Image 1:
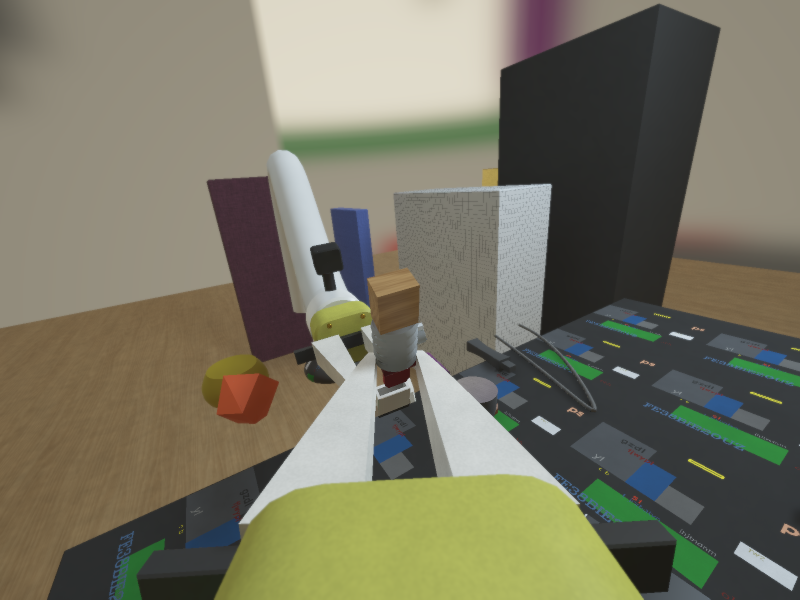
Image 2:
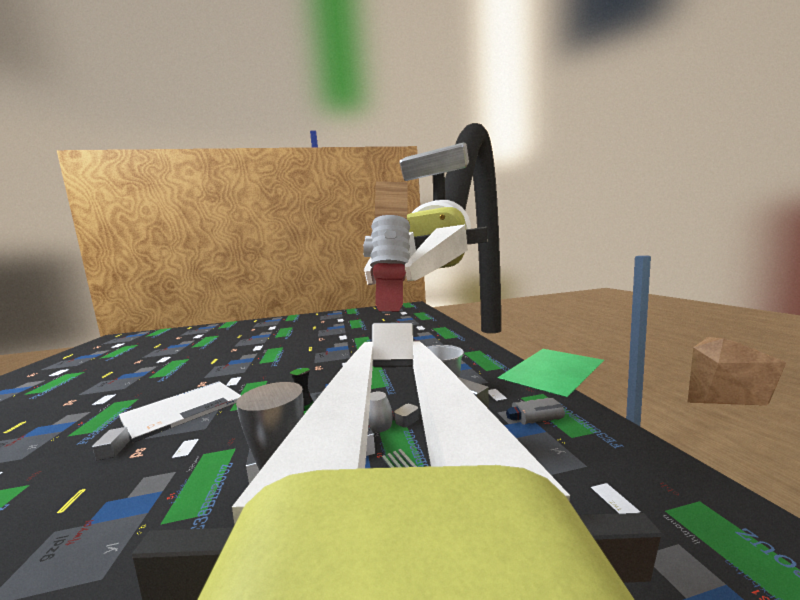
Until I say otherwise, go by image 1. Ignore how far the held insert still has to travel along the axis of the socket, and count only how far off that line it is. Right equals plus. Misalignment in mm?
3.0 mm
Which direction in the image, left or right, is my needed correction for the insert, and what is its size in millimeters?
Left, 3.0 mm
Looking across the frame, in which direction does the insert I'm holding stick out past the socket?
To the right.
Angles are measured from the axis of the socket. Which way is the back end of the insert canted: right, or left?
It's canted left.
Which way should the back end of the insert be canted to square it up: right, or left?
It should be canted right.
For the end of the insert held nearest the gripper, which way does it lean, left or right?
left
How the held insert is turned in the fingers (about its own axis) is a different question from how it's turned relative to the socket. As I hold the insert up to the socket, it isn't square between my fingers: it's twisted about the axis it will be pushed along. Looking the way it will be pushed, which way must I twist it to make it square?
Clockwise
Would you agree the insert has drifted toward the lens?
Yes
